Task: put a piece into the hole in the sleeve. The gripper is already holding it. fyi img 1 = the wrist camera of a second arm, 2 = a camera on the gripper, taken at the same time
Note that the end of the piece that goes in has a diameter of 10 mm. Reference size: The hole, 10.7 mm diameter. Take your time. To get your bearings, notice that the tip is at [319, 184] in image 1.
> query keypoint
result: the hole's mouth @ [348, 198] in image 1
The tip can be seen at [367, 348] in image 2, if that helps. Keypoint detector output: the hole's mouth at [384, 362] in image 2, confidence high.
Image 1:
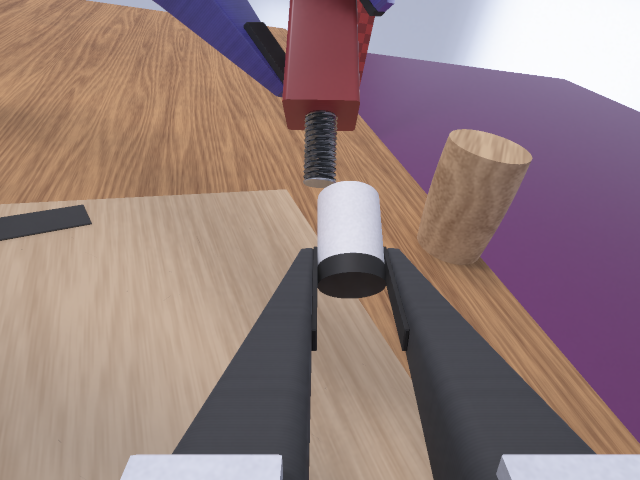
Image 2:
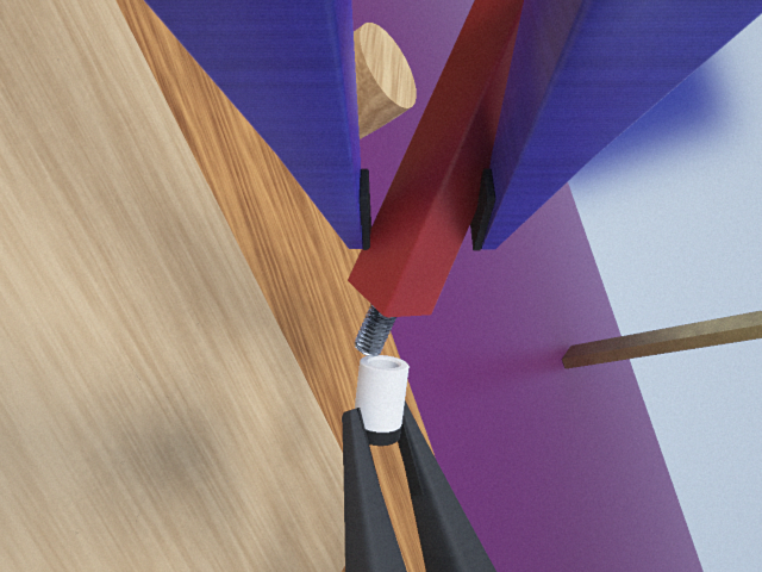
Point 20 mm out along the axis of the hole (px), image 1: [346, 144]
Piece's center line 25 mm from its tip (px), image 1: [321, 103]
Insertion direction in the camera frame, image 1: [0.00, 0.87, -0.48]
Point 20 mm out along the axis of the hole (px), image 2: [390, 307]
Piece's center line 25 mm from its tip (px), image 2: [394, 286]
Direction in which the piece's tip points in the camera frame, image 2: [-0.36, 0.85, 0.38]
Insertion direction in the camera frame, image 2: [-0.11, 0.98, 0.14]
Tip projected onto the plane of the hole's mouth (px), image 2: [365, 364]
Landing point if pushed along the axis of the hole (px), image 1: [319, 200]

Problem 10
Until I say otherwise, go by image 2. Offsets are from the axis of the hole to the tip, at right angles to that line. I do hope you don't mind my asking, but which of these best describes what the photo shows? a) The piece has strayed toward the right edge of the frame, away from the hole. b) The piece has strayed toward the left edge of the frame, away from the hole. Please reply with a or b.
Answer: b

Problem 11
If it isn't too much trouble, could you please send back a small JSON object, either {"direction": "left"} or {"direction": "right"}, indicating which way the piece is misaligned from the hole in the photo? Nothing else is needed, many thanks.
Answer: {"direction": "left"}

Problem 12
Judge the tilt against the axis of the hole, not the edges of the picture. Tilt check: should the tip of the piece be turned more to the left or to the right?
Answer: right

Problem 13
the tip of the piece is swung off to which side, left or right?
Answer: left

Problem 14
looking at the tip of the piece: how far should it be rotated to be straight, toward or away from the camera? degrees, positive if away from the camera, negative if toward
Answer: -15°

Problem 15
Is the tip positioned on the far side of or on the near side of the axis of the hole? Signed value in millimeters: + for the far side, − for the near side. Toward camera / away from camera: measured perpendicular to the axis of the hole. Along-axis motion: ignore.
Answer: -4.9

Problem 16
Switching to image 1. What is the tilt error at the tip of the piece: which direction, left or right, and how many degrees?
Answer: Left, 2°

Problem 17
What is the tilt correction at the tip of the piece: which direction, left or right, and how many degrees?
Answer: Right, 2°
